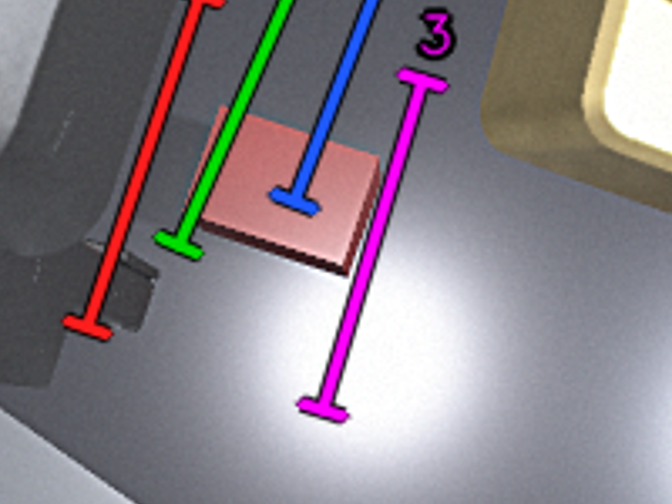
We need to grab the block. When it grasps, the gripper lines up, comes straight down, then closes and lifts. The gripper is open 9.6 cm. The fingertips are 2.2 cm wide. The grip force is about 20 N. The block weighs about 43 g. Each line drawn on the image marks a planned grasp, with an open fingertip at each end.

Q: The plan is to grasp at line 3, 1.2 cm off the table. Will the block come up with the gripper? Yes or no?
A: Yes
